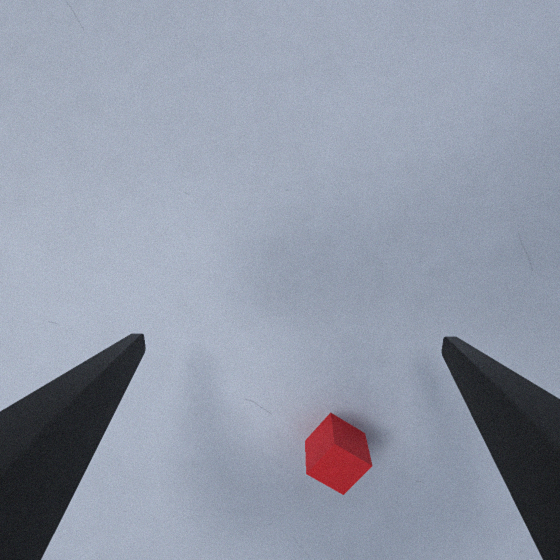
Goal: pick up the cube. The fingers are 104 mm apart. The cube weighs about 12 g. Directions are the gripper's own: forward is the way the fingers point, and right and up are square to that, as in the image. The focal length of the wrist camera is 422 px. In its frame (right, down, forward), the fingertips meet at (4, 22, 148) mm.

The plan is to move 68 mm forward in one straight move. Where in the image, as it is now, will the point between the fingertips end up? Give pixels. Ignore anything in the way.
(292, 276)

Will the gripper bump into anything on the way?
Yes.
